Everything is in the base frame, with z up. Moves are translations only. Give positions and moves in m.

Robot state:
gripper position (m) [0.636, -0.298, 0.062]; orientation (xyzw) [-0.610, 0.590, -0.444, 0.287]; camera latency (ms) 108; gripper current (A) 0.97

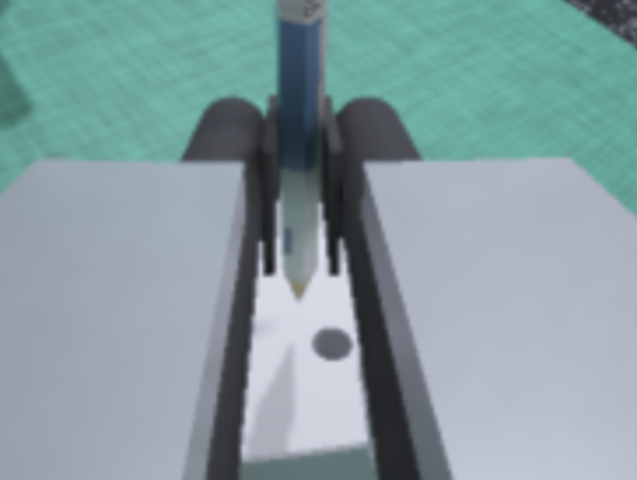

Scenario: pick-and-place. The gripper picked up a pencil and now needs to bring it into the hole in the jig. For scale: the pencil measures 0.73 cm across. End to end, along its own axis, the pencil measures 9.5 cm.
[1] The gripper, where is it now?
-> [0.636, -0.298, 0.062]
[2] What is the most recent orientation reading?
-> [-0.610, 0.590, -0.444, 0.287]
